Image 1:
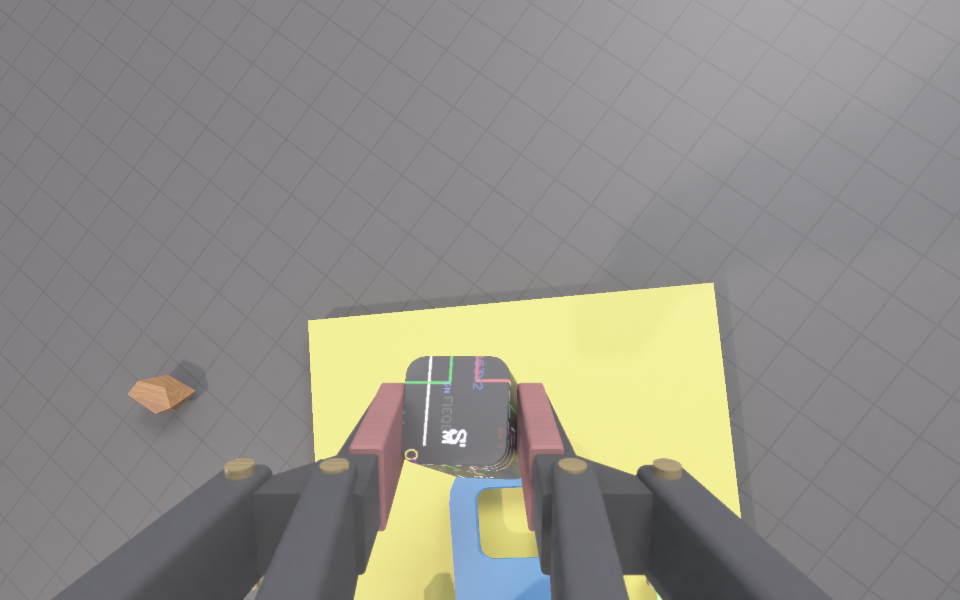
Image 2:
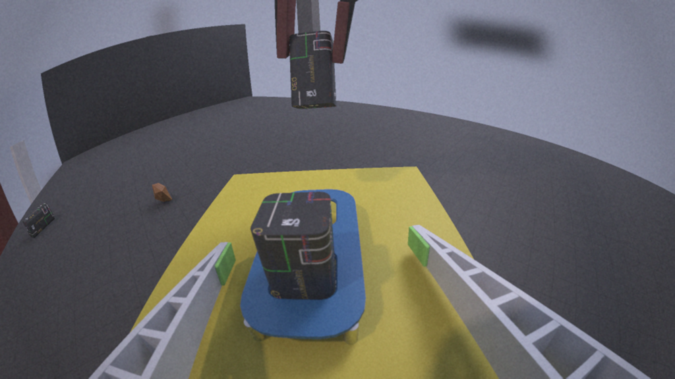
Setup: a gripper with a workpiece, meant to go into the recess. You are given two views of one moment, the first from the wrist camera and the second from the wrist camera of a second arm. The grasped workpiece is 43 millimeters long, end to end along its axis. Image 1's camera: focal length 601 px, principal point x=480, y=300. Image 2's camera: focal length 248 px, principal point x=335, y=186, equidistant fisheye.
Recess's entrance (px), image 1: x=512, y=523
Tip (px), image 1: x=488, y=435
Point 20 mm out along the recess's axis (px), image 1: x=504, y=540
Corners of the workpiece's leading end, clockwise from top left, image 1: x=450, y=393, x=530, y=393, x=529, y=480, x=444, y=477
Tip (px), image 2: x=315, y=106
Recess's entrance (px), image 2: x=312, y=211
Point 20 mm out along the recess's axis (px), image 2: x=308, y=177
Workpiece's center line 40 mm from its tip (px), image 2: x=312, y=42
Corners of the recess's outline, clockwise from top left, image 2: x=293, y=199, x=336, y=198, x=336, y=224, x=286, y=225
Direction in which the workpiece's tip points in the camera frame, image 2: [0.05, 0.97, 0.23]
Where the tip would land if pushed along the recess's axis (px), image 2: x=320, y=178
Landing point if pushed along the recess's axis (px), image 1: x=509, y=417
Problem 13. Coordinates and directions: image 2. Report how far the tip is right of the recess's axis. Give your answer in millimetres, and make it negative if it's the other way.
7
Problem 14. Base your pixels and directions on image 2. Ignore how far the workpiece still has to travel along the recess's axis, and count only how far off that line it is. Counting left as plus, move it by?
7 mm
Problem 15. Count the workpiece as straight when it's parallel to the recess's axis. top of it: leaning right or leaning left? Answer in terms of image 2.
right
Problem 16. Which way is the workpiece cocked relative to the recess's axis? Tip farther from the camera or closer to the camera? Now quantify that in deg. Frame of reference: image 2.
Closer, 15.1°
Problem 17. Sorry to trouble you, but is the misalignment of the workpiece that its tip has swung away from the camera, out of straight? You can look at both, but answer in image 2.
No
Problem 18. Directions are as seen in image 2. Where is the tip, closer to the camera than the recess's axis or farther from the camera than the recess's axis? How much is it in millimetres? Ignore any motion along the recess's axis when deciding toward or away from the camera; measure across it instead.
Farther, 37 mm
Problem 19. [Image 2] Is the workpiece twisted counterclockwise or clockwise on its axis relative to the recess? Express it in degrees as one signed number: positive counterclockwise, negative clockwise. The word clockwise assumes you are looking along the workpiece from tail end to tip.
-4.5
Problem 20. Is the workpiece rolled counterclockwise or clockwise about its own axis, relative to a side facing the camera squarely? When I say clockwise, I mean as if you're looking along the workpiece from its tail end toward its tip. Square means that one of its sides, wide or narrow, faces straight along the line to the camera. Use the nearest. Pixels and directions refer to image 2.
Clockwise
